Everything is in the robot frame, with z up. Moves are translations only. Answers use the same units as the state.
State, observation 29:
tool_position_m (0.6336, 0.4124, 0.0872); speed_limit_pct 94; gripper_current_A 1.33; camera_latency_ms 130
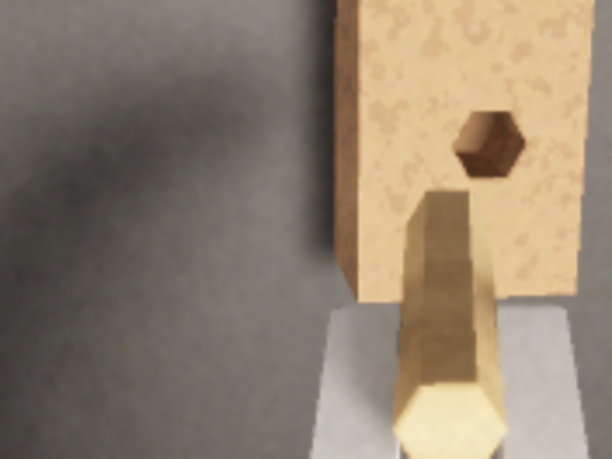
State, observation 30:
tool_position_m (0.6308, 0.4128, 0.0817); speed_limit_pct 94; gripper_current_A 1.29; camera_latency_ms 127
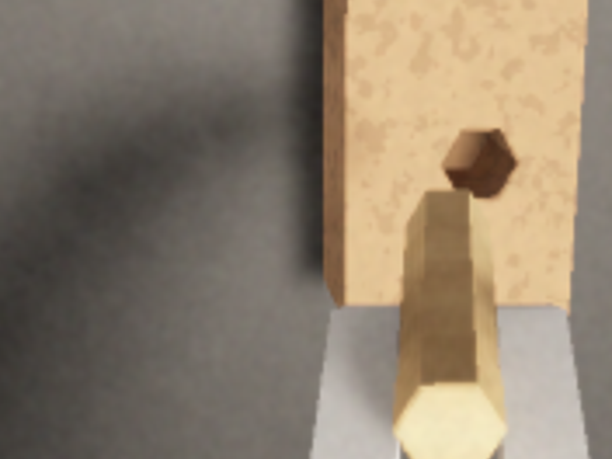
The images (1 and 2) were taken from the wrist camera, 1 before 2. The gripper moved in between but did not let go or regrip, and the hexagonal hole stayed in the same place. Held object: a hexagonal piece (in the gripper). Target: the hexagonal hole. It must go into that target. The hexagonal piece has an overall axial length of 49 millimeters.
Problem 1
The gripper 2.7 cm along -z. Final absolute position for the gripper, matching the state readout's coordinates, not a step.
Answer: (0.6308, 0.4128, 0.0547)
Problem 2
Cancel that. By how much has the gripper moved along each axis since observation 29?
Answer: (-0.0028, 0.0004, -0.0055)
